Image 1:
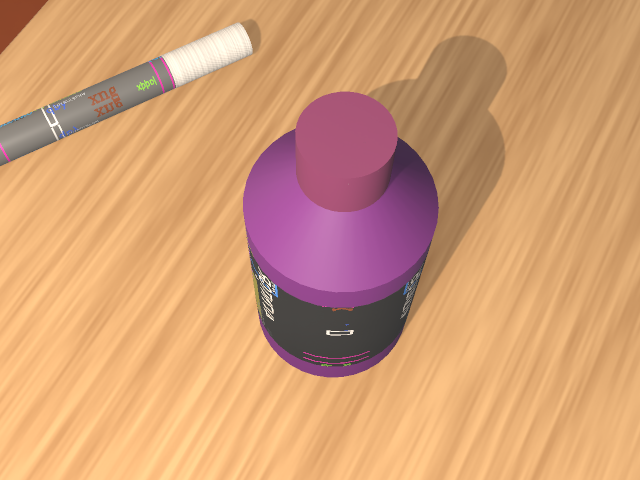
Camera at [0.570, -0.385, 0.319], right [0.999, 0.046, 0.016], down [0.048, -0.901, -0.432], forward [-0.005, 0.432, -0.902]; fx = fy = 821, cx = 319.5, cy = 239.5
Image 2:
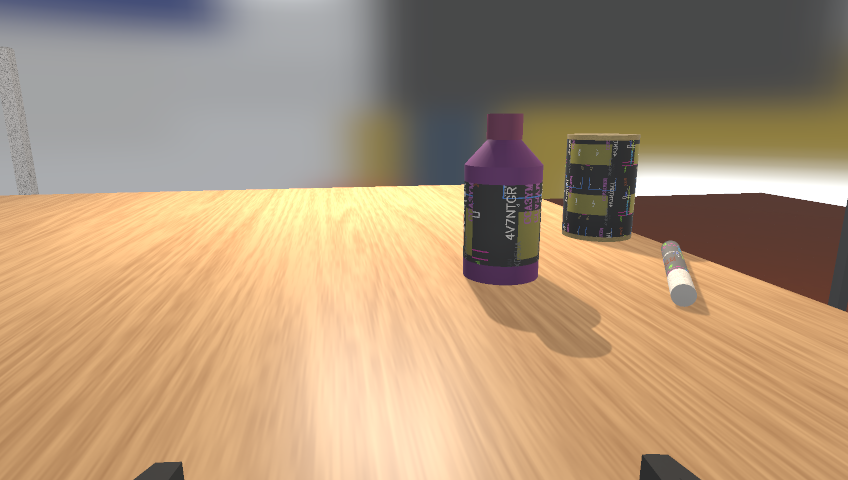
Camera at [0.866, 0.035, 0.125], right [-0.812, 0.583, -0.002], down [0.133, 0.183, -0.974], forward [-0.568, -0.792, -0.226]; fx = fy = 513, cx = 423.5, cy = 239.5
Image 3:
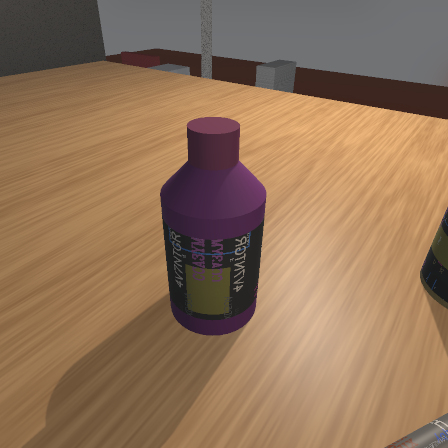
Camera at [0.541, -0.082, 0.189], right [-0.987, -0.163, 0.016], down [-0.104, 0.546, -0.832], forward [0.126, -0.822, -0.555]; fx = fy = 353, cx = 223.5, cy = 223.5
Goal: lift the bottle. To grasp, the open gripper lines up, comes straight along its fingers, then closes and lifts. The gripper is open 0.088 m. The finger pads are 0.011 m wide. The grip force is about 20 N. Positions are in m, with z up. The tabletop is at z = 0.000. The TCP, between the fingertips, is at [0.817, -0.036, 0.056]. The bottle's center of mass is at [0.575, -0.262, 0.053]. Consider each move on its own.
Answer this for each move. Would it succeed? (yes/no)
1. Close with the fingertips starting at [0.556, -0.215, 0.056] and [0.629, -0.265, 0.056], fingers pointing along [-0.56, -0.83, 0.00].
no
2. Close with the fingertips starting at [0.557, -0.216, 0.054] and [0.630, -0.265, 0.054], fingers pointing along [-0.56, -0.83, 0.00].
no
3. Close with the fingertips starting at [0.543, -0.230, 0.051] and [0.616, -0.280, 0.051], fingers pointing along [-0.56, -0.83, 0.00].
yes
